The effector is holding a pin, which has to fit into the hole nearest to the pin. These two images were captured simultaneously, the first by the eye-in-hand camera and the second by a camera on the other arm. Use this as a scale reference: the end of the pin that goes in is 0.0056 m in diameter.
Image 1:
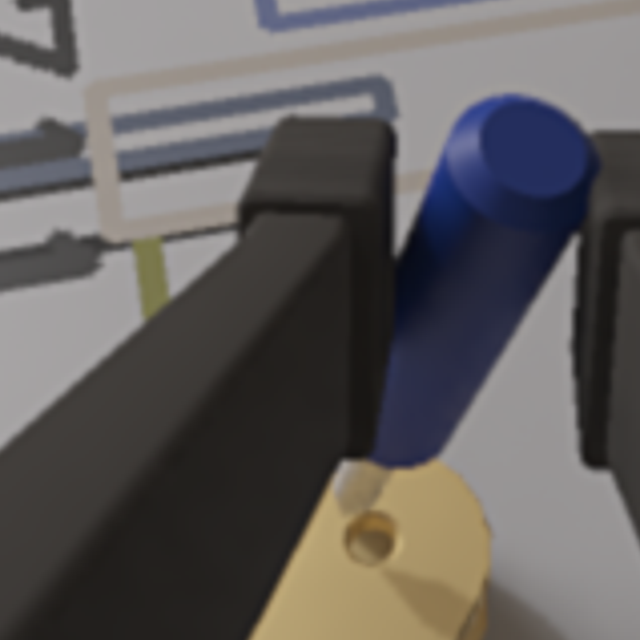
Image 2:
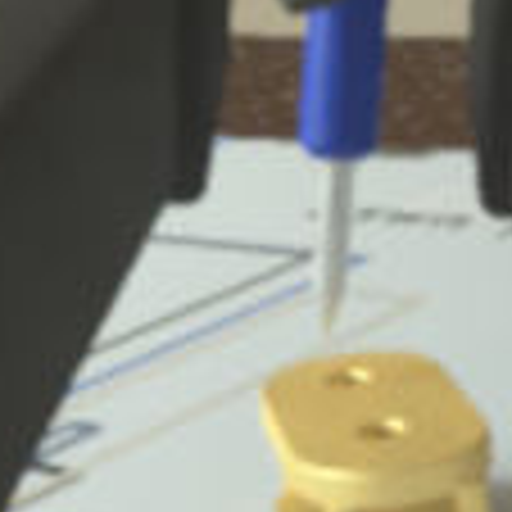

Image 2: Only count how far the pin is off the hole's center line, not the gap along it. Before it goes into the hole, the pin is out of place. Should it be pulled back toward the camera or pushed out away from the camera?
Pushed out
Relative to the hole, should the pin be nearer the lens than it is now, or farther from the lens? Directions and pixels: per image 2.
Farther
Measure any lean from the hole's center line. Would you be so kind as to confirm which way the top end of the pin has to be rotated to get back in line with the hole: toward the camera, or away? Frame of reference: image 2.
Toward
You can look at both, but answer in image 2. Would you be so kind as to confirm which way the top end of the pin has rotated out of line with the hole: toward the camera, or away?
Away
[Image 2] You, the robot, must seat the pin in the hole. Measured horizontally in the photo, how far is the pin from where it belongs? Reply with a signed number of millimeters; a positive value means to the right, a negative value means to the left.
-2.6 mm
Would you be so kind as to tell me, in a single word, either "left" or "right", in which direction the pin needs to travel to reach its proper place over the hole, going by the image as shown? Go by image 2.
right
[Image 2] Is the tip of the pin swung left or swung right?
It's swung left.
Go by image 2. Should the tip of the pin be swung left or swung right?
It should be swung right.
